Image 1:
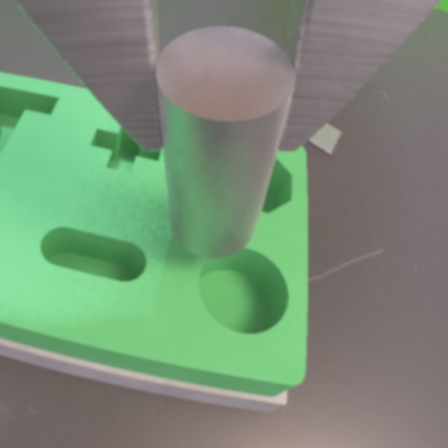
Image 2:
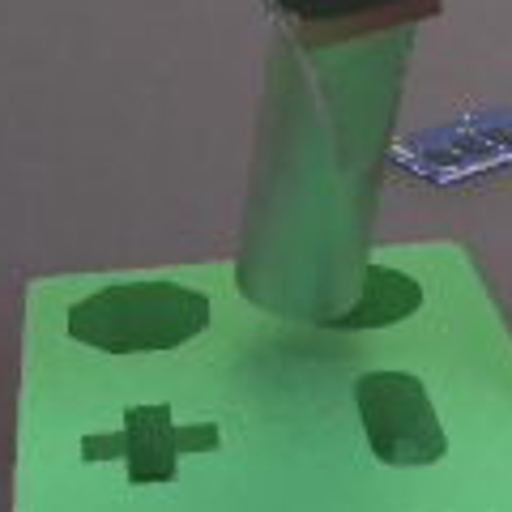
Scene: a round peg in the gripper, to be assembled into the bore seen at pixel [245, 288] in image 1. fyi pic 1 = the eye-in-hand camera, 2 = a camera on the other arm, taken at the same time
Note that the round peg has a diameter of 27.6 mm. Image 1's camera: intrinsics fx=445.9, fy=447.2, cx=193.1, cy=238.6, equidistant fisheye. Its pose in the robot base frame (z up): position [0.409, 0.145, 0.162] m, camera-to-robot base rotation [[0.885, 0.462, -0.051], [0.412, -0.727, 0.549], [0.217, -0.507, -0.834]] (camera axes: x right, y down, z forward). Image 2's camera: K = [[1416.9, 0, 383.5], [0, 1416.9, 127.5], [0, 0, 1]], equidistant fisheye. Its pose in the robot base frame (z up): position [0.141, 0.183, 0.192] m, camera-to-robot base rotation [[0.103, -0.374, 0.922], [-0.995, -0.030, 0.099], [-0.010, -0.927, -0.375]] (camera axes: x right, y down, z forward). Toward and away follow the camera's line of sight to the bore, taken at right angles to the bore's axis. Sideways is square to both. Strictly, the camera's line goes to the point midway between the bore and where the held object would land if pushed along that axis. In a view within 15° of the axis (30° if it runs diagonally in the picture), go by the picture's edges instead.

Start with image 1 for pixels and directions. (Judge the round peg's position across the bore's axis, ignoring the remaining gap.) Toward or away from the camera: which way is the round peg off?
Away from the camera

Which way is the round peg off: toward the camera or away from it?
Away from the camera, 8 mm.

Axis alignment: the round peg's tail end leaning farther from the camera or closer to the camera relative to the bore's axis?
closer

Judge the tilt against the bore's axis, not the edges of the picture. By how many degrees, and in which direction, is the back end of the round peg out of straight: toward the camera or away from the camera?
12°, toward the camera

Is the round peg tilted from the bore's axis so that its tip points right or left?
right
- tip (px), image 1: (213, 218)
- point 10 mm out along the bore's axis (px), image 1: (255, 275)
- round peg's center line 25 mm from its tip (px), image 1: (217, 174)
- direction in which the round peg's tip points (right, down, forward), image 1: [0.00, 0.42, 0.91]
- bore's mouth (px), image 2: (354, 295)
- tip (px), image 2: (298, 279)
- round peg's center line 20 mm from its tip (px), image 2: (311, 204)
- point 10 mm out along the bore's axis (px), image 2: (353, 256)
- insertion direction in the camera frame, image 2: [0.01, 0.93, 0.38]
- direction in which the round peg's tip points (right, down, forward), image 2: [-0.16, 0.84, 0.52]
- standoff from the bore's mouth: 14 mm
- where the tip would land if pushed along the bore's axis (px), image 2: (301, 337)
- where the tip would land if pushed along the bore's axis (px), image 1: (203, 240)

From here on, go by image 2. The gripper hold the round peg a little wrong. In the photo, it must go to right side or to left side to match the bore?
Right side

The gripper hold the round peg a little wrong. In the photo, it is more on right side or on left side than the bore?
Left side
